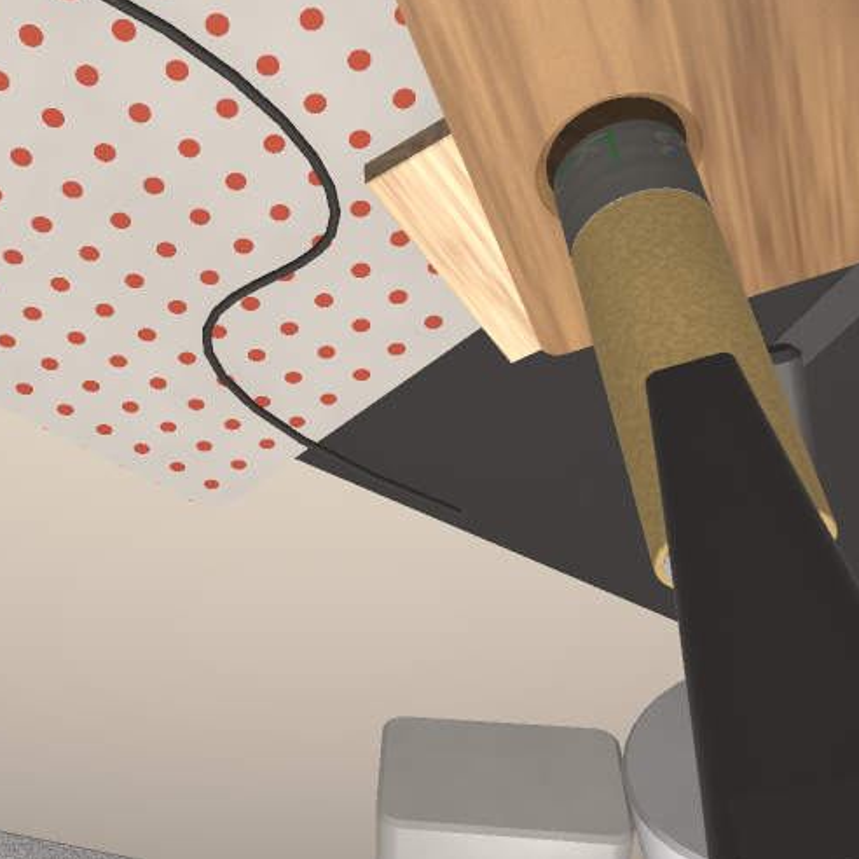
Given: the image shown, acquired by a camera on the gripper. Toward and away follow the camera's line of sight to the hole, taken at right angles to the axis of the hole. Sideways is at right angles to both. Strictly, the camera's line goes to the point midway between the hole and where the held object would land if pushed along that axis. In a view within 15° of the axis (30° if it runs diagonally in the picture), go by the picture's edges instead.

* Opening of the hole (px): (617, 165)
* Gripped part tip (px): (619, 174)
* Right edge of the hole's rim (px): (688, 138)
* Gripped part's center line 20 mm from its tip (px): (648, 263)
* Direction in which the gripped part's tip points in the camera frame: [-0.03, -0.82, 0.58]
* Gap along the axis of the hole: 2 mm
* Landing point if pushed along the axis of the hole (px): (617, 167)
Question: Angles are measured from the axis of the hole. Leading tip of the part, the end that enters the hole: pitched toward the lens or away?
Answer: Toward the lens
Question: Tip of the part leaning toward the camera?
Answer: Yes
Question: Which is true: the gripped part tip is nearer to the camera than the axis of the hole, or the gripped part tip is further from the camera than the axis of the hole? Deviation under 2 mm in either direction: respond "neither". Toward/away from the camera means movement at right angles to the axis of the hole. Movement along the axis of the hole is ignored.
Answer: neither
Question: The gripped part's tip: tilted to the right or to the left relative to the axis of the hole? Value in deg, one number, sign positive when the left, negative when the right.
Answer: 1
